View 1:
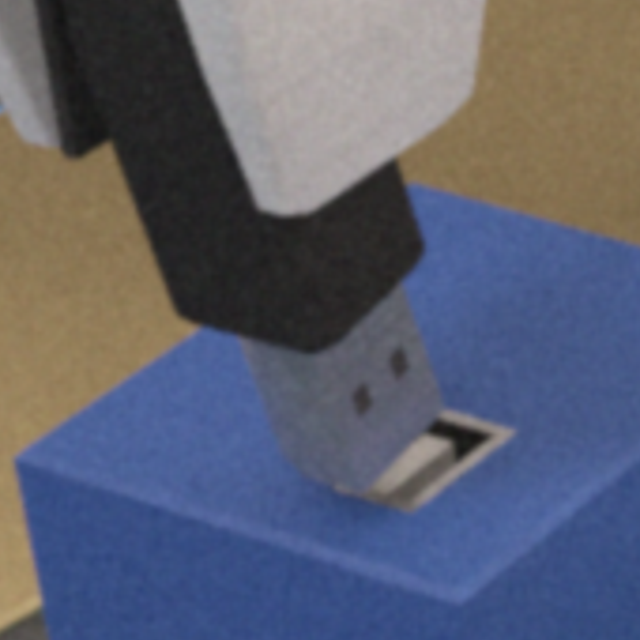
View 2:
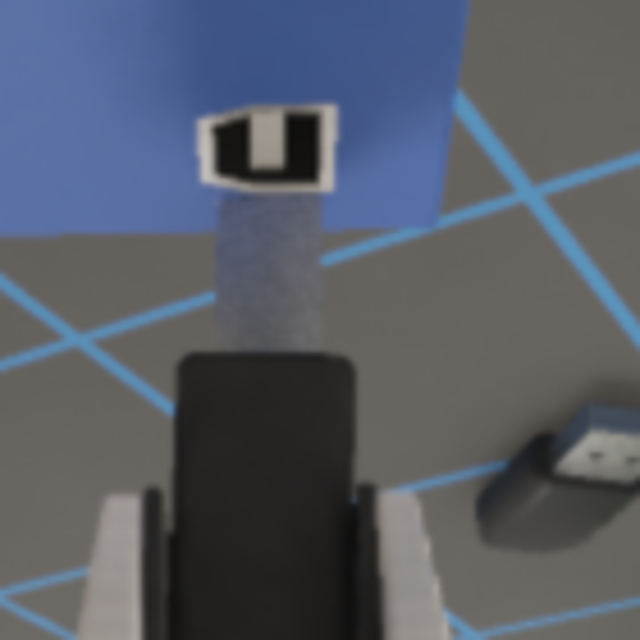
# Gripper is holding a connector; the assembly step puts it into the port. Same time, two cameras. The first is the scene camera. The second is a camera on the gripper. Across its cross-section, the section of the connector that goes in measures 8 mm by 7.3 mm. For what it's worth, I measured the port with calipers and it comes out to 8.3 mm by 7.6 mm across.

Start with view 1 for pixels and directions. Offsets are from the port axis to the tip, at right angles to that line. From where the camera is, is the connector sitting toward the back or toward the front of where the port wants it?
front
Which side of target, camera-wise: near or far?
Near.
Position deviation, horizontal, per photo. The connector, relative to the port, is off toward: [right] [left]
Left
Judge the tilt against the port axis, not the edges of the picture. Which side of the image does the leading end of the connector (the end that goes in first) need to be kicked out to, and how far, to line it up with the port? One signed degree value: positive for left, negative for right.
8°
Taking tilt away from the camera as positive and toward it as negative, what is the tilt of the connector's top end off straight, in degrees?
-6°
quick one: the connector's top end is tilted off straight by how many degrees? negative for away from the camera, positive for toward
+6°
